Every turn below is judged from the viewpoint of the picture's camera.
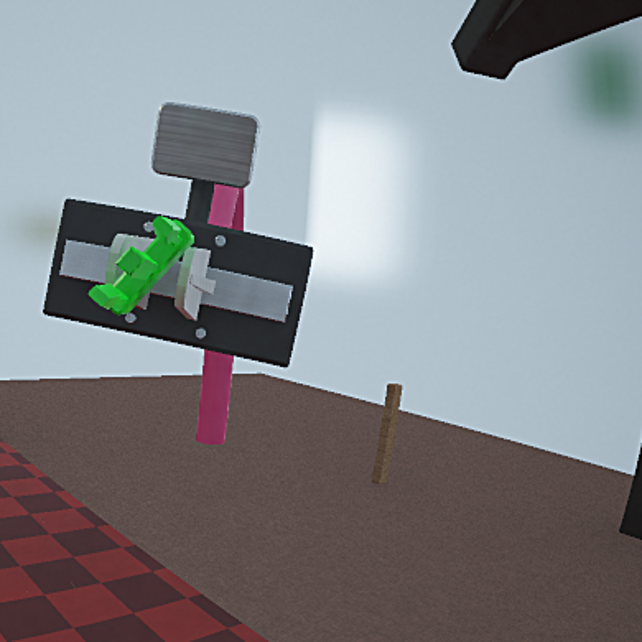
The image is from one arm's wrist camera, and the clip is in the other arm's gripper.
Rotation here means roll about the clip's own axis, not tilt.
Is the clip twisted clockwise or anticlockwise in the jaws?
Clockwise

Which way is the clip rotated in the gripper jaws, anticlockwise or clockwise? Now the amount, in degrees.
Clockwise, 31°
